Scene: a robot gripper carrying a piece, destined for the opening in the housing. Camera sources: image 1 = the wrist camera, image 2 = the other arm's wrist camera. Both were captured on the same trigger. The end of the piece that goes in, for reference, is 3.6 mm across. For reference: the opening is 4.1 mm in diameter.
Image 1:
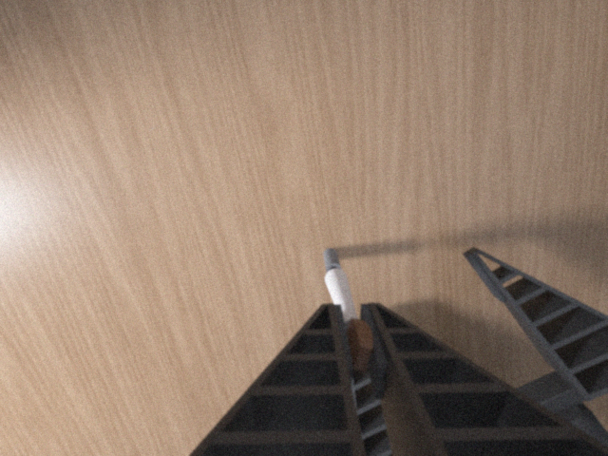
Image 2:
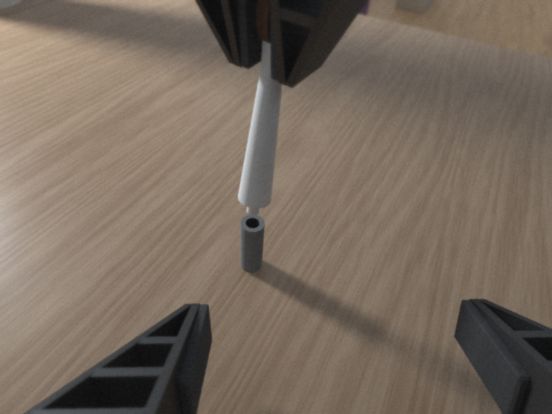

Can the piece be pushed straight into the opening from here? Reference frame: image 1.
No. Swing the piece's back end 7 deg farther from the camera, pivoting on its leading end. Then push it straight in.
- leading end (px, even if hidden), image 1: [334, 274]
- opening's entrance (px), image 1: [334, 270]
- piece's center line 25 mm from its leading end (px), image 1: [342, 297]
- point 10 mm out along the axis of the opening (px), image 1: [336, 280]
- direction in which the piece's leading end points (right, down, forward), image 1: [-0.01, -0.18, 0.98]
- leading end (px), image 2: [252, 211]
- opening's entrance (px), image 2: [252, 222]
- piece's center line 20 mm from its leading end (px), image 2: [260, 152]
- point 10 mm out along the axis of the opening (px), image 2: [253, 198]
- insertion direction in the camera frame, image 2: [-0.07, 0.71, 0.70]
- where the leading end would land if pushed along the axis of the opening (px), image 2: [252, 222]
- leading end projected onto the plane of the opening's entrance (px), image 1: [333, 270]

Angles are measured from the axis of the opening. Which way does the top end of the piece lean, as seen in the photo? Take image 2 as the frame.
Right

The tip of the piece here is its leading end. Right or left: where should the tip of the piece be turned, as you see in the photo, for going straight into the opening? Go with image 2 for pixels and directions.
right
